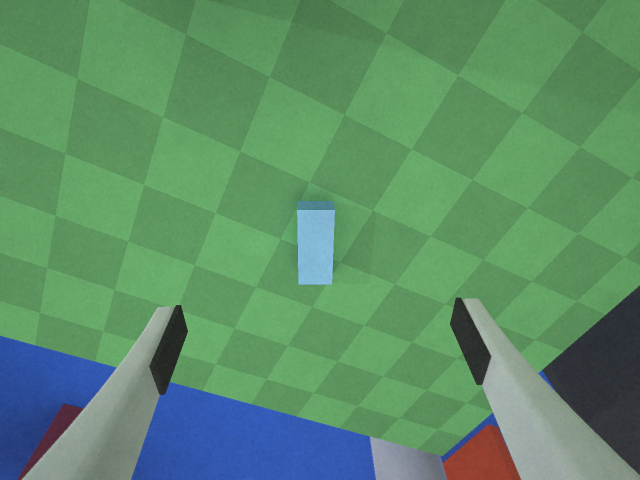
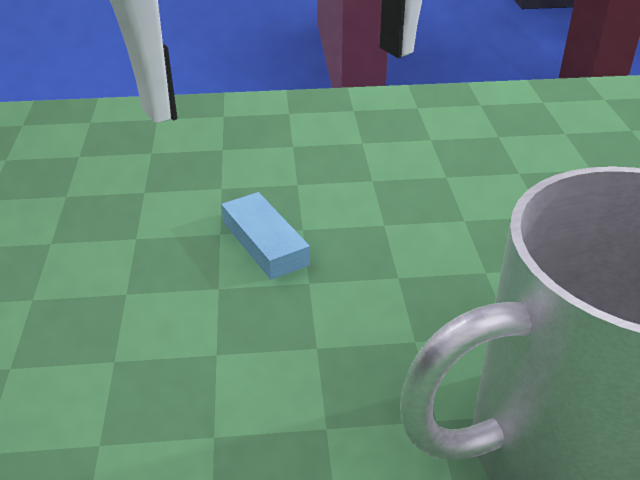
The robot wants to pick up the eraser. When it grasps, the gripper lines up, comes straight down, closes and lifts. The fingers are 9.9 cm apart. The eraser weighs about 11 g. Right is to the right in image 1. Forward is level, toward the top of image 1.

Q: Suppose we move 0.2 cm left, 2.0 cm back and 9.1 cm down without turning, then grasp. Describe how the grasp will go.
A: It's held firmly, and lifts cleanly.

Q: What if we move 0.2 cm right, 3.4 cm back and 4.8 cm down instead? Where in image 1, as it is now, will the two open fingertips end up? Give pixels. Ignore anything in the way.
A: (226, 302) and (415, 297)

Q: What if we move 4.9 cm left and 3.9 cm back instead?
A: (83, 389) and (319, 382)

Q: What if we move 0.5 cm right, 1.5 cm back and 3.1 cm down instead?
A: (221, 294) and (436, 288)
